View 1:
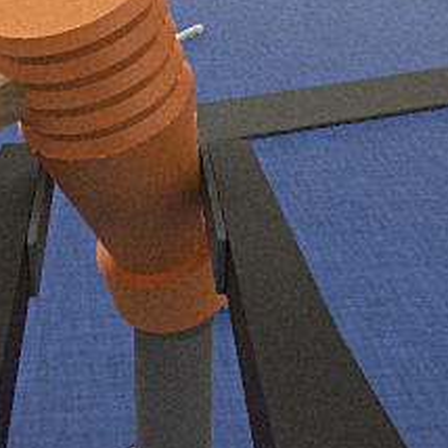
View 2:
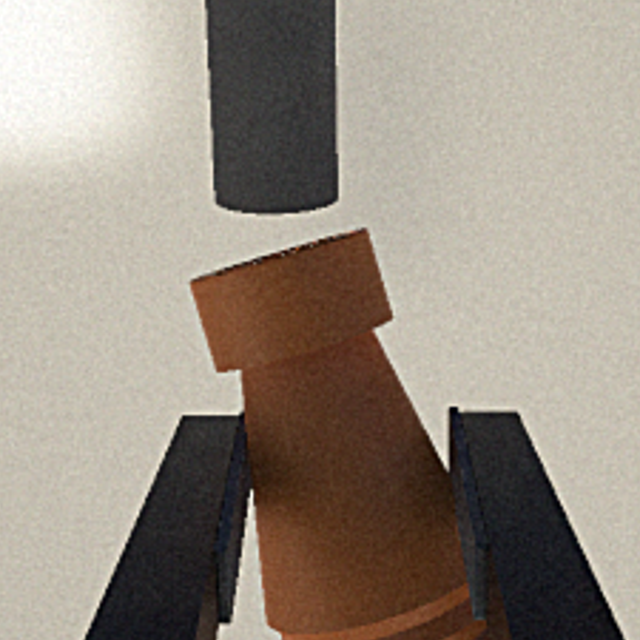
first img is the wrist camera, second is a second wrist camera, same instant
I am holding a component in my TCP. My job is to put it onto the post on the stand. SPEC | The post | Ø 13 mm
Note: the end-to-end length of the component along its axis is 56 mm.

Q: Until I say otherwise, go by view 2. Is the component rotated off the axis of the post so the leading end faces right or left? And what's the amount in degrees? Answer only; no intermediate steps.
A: 15° left

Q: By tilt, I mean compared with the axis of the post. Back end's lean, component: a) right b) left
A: a

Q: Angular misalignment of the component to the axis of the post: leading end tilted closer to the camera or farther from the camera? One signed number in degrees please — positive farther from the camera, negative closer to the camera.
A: +15

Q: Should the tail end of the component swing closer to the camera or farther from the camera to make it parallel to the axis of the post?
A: Farther

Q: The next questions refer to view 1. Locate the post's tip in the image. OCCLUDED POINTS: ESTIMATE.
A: [173, 315]

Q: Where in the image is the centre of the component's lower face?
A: [174, 283]

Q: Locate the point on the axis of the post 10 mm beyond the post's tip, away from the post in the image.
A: [173, 261]

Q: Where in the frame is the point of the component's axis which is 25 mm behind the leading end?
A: [130, 166]

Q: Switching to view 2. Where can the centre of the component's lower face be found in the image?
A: [277, 253]

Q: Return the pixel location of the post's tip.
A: [276, 198]

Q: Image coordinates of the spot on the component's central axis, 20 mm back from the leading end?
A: [331, 431]

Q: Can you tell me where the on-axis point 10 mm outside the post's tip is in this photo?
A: [279, 288]

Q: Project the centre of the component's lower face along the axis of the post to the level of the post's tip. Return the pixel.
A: [276, 198]

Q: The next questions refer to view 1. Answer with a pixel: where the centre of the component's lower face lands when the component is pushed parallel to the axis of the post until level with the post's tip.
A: [174, 316]
